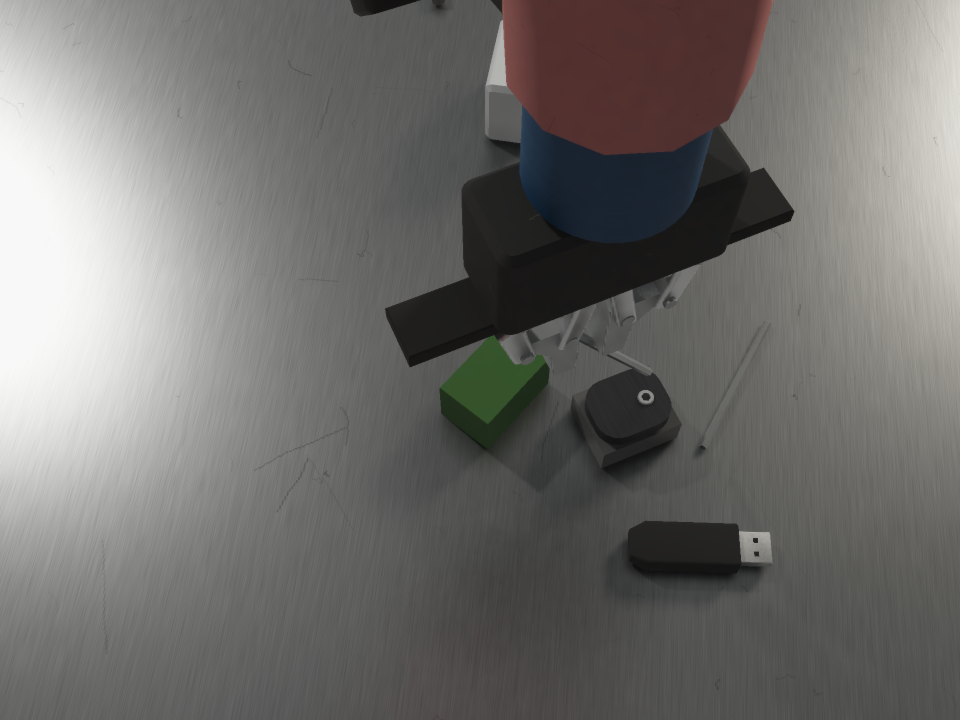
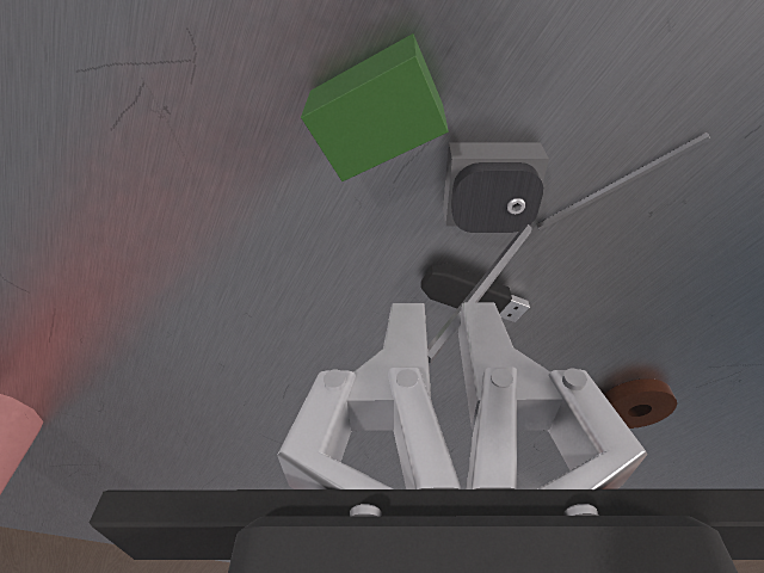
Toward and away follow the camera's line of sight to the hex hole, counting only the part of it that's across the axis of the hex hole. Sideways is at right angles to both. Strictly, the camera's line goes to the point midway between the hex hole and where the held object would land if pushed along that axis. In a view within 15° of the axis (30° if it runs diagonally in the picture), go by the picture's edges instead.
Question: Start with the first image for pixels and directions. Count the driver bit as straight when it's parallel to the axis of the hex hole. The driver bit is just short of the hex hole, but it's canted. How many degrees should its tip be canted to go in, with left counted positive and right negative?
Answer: +25°
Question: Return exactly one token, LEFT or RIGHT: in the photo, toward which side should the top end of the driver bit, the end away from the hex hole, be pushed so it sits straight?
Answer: RIGHT
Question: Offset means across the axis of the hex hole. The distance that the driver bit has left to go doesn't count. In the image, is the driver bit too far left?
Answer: Yes
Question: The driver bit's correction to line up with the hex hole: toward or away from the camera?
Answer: Toward
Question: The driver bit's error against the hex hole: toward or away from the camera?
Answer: Away
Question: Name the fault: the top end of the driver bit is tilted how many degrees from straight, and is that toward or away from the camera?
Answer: 23 degrees toward the camera
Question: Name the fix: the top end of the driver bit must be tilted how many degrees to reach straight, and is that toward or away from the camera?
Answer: 23 degrees away from the camera
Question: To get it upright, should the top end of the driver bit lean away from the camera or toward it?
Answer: away
